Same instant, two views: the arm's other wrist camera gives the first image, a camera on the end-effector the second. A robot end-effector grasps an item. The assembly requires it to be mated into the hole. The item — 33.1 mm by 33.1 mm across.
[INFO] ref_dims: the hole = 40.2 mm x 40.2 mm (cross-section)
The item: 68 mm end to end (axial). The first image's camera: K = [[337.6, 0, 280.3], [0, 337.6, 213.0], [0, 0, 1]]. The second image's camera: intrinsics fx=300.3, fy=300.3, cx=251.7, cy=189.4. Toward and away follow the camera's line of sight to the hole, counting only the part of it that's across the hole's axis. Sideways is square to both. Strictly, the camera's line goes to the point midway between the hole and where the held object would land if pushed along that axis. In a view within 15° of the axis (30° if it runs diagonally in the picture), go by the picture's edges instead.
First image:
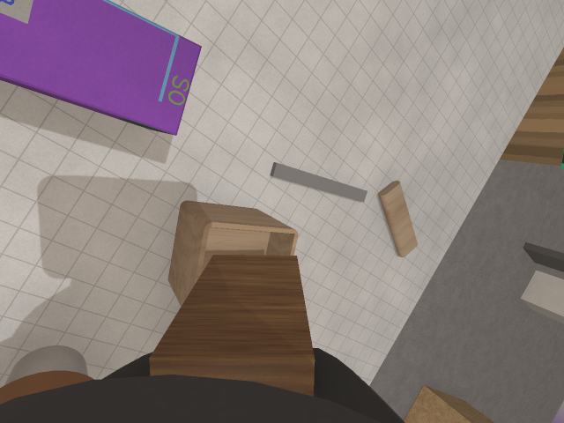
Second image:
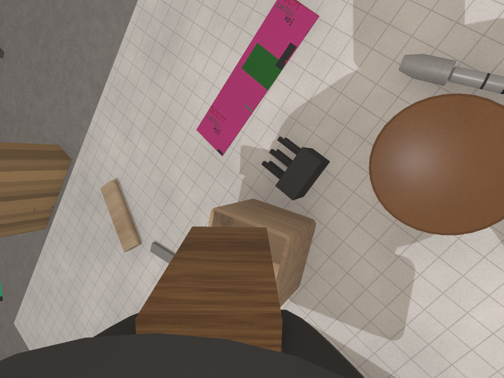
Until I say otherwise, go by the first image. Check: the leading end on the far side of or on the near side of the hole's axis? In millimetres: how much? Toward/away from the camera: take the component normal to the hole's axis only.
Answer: 2.4 mm to the far side

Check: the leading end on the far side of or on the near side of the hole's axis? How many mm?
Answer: 2.4 mm to the far side

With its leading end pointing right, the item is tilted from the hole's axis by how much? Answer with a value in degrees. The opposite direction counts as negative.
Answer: 19.1

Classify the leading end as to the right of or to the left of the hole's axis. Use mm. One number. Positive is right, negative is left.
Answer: -2.8

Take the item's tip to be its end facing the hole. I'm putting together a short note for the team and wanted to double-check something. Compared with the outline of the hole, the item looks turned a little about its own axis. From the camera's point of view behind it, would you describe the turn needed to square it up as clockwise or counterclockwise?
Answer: Clockwise

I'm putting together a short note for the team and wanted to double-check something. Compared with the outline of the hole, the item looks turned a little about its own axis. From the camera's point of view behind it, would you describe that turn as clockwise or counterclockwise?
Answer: Counterclockwise

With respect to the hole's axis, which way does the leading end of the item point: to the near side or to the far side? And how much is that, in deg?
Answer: 22.4° to the far side

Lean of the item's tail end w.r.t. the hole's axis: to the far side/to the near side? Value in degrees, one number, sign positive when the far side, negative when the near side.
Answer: -22.4
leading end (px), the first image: [255, 294]
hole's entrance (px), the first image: [246, 275]
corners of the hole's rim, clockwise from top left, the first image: [209, 226], [295, 233], [276, 315], [192, 321]
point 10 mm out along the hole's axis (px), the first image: [256, 285]
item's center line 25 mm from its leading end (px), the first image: [250, 325]
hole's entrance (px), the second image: [239, 262]
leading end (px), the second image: [229, 261]
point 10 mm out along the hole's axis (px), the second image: [228, 268]
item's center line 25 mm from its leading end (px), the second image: [224, 290]
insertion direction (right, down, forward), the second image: [0.47, -0.08, 0.88]
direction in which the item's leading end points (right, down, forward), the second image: [-0.01, -0.19, 0.98]
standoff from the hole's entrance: 10.6 mm
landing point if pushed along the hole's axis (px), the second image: [241, 255]
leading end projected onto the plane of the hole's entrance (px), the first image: [244, 283]
